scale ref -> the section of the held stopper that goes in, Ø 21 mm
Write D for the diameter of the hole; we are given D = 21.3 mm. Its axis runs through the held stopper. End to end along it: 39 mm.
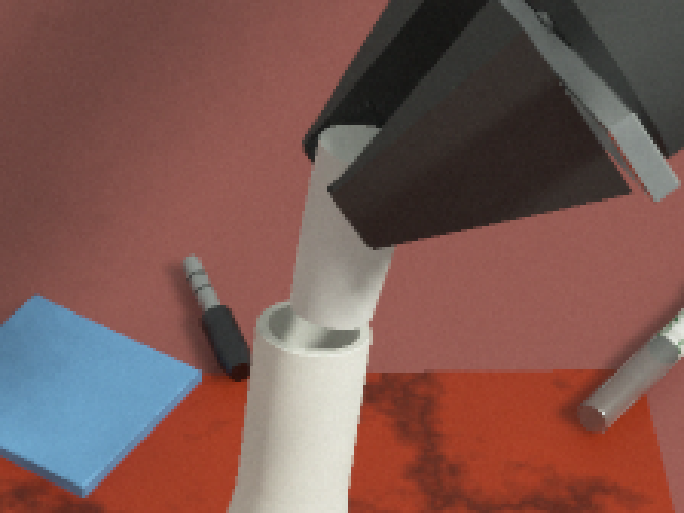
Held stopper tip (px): (330, 308)
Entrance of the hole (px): (314, 326)
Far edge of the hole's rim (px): (317, 304)
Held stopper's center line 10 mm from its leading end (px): (340, 269)
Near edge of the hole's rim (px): (310, 349)
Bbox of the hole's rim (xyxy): [267, 304, 360, 350]
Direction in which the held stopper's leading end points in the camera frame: [-0.13, 0.81, 0.57]
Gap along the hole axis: 9.9 mm
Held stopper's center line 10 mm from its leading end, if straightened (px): (336, 268)
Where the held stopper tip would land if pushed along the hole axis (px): (325, 347)
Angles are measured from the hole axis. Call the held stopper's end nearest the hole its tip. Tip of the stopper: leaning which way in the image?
Left
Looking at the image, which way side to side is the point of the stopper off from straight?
Left
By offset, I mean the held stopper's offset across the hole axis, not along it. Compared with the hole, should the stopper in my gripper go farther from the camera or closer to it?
It should go farther from the camera.
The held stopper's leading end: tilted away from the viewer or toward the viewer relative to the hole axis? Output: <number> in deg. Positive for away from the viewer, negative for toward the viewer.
-2
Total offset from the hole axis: 9.4 mm
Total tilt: 6 degrees
